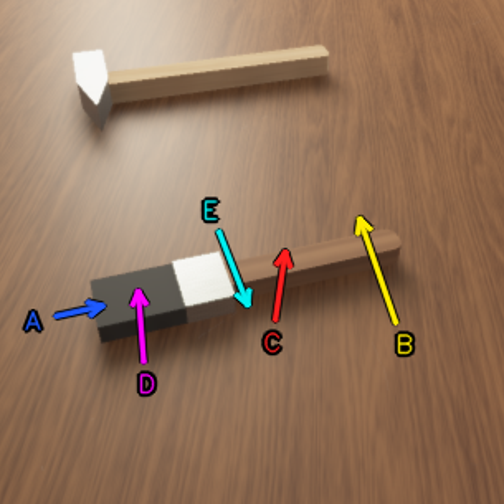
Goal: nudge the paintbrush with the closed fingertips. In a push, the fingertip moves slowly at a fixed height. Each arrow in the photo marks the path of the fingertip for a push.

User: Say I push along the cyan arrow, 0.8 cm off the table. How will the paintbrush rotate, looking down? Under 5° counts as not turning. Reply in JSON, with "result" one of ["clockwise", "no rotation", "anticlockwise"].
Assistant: {"result": "clockwise"}
